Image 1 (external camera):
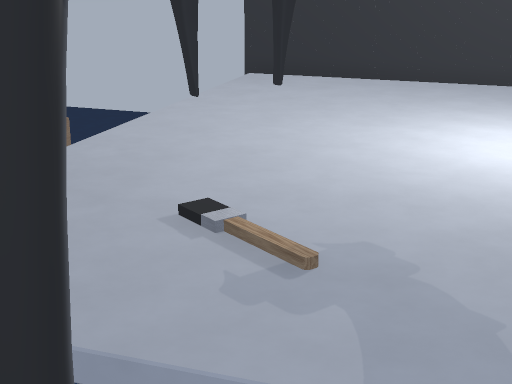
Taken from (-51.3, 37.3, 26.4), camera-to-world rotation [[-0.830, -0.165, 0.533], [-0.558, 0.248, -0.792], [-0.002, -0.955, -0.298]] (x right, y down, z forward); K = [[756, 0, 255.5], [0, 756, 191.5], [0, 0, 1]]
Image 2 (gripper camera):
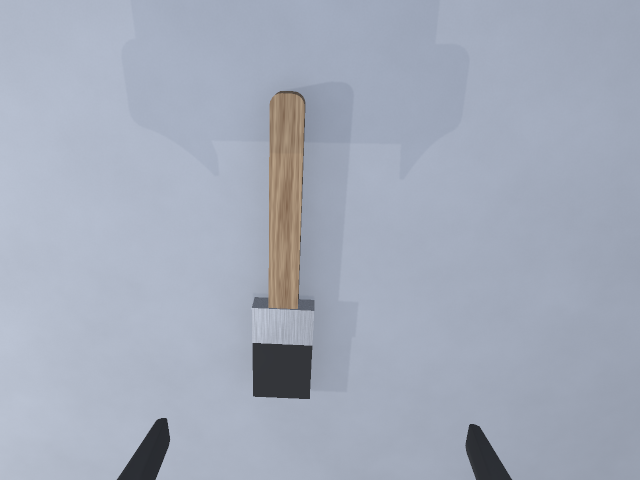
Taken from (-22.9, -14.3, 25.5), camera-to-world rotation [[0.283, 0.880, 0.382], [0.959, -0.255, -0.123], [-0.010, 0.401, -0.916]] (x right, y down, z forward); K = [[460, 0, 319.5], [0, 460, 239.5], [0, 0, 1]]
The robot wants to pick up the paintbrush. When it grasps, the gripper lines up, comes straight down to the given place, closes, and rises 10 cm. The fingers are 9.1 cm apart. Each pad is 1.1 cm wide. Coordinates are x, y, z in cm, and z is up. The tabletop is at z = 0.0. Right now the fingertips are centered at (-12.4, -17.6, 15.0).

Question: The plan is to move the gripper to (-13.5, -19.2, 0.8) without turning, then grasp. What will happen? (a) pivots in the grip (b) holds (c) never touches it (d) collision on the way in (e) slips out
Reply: b

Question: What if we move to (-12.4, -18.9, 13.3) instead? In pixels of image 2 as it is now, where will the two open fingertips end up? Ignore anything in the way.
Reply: (147, 399) and (413, 405)

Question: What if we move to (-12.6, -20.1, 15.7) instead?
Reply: (79, 461) and (386, 467)

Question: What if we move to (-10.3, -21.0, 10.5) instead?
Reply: (145, 399) and (362, 403)
